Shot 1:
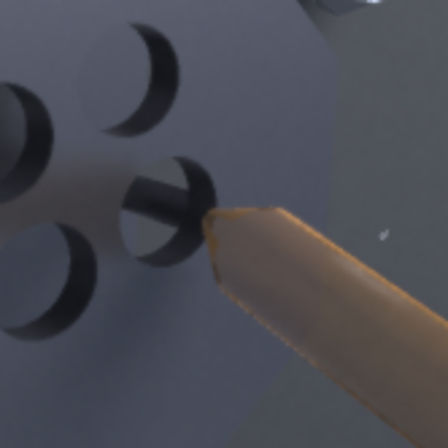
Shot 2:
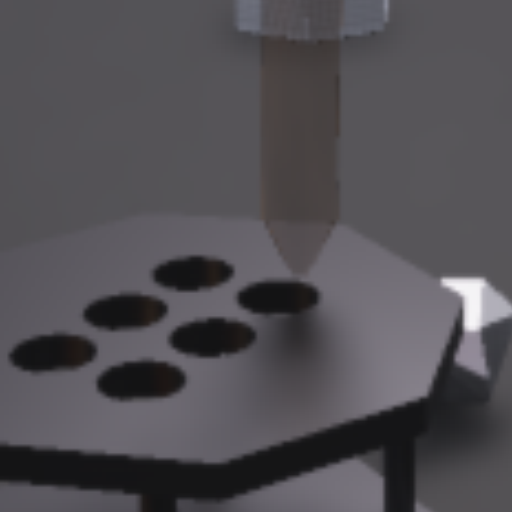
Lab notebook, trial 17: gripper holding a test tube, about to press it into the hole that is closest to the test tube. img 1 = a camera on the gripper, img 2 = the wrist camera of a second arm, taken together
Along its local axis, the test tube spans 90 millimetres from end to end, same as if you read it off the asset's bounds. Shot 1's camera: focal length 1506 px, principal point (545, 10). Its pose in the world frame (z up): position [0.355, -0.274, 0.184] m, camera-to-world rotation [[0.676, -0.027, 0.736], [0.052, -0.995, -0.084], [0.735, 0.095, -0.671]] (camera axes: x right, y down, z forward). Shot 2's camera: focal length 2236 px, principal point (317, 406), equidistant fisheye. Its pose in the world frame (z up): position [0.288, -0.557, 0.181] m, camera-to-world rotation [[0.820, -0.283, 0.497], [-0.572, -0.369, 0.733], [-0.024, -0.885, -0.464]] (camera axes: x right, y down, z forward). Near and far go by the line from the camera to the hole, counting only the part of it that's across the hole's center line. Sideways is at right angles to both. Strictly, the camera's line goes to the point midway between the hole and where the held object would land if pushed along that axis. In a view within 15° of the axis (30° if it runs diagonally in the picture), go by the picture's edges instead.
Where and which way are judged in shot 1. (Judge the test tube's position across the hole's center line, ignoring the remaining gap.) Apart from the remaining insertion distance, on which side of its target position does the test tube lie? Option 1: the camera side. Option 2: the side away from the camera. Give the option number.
2
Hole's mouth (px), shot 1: (169, 211)
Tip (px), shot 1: (212, 220)
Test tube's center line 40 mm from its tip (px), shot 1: (434, 385)
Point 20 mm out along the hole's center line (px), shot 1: (283, 248)
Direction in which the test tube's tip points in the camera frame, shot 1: [-0.66, -0.27, 0.70]
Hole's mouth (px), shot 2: (278, 297)
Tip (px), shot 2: (299, 271)
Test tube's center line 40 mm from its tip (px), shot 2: (301, 28)
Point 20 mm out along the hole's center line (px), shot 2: (274, 168)
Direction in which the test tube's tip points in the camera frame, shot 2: [-0.01, 0.78, 0.63]
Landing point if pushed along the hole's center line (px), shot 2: (300, 293)
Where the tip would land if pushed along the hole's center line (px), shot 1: (194, 214)
